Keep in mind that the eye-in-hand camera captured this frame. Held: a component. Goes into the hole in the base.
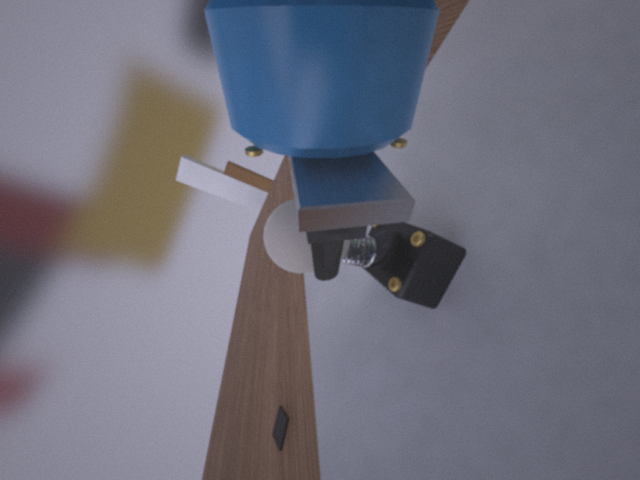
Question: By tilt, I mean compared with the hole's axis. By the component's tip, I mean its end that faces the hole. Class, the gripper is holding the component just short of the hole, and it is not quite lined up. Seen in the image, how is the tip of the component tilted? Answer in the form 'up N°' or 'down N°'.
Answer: up 6°
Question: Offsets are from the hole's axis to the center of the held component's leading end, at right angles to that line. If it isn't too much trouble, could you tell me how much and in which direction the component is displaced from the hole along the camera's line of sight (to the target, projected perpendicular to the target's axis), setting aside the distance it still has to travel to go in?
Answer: 2 mm away from the camera
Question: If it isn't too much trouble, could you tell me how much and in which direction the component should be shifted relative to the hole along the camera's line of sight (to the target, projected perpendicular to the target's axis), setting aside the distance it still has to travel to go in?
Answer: 2 mm toward the camera
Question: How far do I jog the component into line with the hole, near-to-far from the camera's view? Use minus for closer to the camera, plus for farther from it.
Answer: -2 mm
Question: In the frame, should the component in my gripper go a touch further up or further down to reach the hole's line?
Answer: up
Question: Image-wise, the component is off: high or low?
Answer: Low
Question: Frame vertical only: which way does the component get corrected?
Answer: Toward the top
